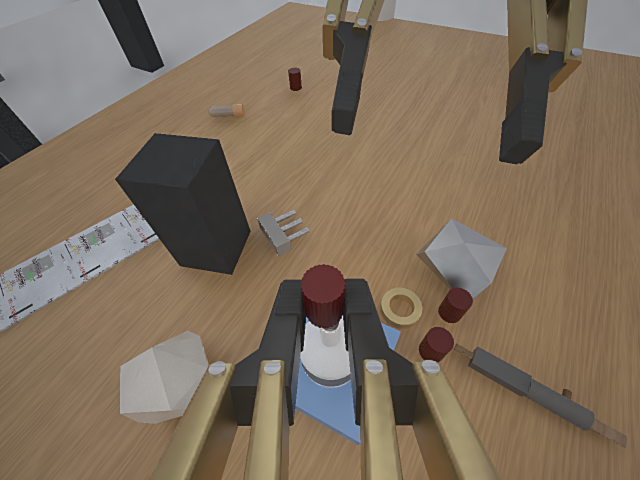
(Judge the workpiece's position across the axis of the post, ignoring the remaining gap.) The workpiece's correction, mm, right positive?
2.3 mm
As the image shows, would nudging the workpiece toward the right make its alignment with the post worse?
No
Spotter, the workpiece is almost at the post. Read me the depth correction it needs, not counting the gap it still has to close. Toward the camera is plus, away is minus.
-2.1 mm
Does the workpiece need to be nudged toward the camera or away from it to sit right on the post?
Away from it
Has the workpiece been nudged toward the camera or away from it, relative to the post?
Toward it
